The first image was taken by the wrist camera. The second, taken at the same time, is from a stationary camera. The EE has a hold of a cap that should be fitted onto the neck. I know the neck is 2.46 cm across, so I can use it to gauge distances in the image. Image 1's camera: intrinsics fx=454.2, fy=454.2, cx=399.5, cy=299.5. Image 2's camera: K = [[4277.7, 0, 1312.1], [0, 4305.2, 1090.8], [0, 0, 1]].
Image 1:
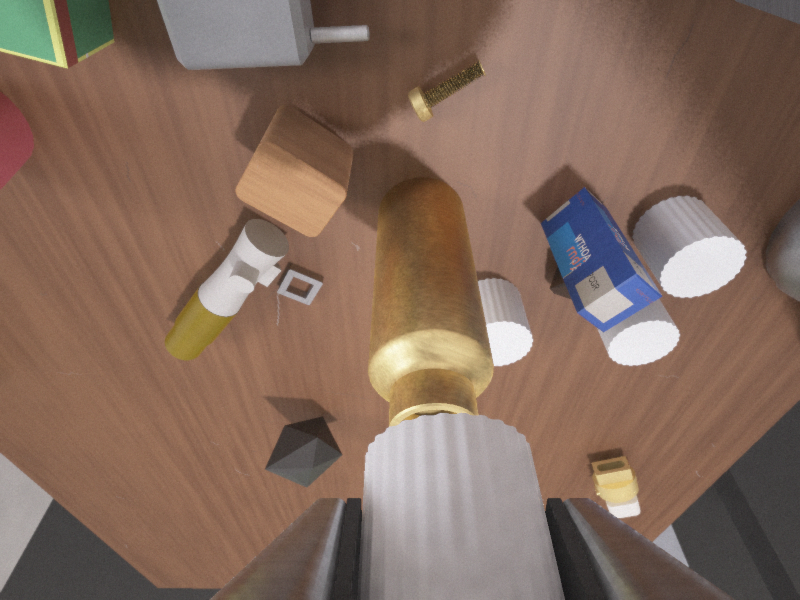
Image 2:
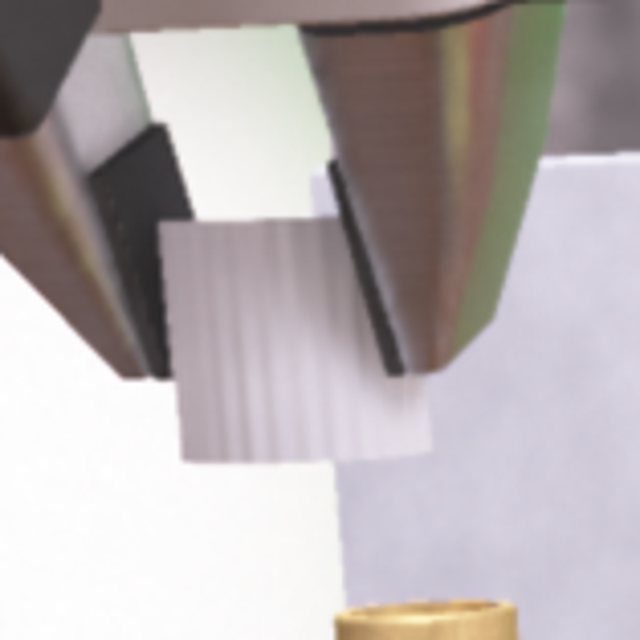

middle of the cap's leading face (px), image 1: [447, 458]
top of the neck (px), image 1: [434, 431]
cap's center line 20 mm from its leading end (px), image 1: [456, 575]
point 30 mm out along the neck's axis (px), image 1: [441, 551]
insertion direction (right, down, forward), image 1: [0.00, -0.68, 0.73]
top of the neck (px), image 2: [424, 608]
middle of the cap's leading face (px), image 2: [306, 456]
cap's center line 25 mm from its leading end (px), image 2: [290, 257]
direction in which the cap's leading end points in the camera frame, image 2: [0.04, 0.98, 0.21]
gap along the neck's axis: 22.3 mm
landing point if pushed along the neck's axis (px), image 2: [321, 630]
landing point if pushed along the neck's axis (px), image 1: [439, 367]
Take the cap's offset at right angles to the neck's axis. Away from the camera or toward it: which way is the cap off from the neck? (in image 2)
toward
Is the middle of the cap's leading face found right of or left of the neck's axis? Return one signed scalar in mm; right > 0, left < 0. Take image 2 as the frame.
-13.6
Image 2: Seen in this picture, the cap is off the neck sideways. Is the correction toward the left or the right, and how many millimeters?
Toward the right, 13.6 mm
